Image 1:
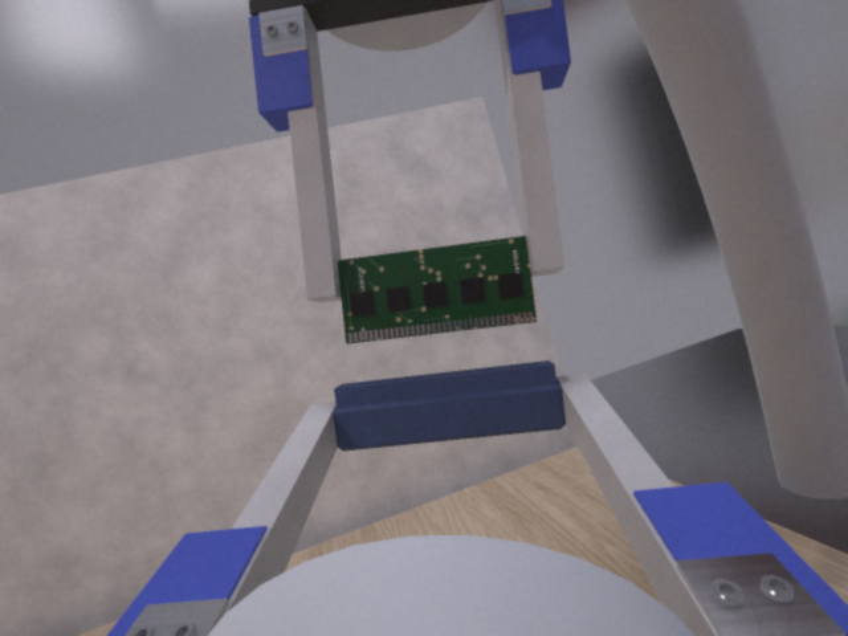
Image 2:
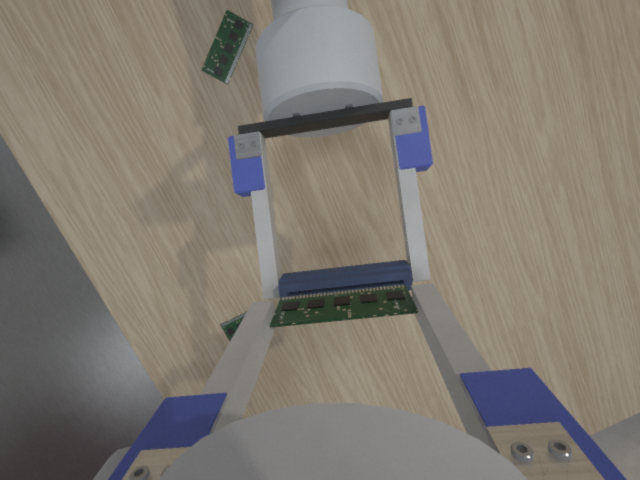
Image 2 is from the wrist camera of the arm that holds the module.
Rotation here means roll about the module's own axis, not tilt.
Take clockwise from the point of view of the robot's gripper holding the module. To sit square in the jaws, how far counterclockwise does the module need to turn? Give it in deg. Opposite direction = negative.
0
